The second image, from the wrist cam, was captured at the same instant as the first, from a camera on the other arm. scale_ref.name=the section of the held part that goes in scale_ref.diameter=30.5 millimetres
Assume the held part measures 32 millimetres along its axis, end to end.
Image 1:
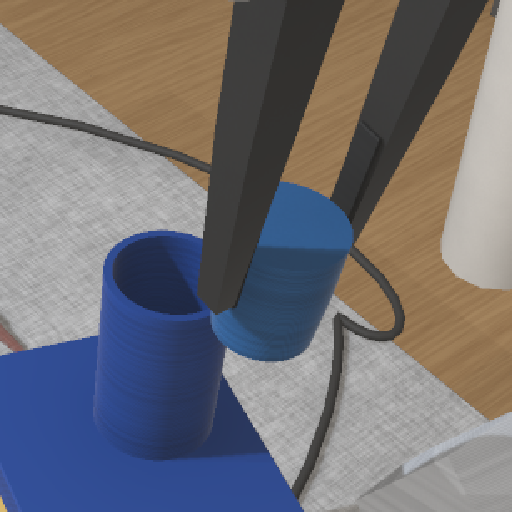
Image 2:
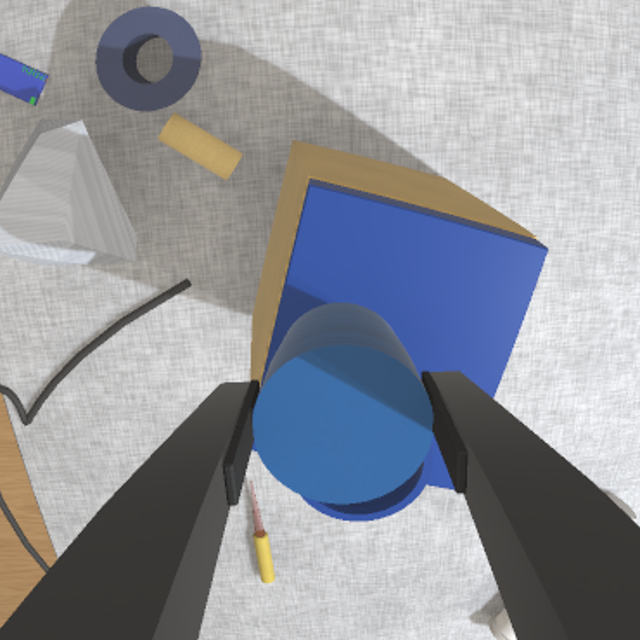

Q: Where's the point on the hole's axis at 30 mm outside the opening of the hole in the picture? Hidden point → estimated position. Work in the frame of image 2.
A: [369, 543]
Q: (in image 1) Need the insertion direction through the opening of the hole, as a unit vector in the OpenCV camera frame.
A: [-0.13, 0.59, 0.80]
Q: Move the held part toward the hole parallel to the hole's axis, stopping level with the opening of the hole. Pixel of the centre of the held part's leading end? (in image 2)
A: [340, 352]
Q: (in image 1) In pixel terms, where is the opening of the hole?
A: [171, 274]
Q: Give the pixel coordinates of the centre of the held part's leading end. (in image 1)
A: [262, 324]
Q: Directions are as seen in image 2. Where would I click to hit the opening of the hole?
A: [361, 465]
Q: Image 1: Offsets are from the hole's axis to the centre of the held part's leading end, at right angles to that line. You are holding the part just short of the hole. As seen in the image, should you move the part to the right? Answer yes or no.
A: No
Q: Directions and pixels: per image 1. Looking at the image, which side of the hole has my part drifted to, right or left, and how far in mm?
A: Right, 26 mm
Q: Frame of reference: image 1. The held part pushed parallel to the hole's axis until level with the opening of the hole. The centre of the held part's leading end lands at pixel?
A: [259, 336]
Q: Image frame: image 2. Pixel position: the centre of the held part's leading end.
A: [340, 359]
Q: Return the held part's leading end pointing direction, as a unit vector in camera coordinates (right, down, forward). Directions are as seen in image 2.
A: [0.00, -0.37, 0.93]
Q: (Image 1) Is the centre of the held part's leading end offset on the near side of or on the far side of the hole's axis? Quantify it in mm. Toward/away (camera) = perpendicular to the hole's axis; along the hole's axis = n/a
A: near side, 18 mm
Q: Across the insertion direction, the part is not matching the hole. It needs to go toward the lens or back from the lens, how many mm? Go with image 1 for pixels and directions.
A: Back from the lens, 18 mm.
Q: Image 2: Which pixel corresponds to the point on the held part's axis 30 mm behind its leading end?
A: [343, 425]
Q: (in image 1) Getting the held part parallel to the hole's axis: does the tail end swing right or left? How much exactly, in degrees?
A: left, 1°
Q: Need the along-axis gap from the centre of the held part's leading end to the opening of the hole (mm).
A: 4 mm
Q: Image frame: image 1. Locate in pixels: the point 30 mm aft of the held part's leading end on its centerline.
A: [285, 230]
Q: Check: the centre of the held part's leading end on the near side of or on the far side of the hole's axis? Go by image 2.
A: near side
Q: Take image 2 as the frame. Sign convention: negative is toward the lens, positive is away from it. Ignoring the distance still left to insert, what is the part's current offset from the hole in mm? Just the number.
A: -31
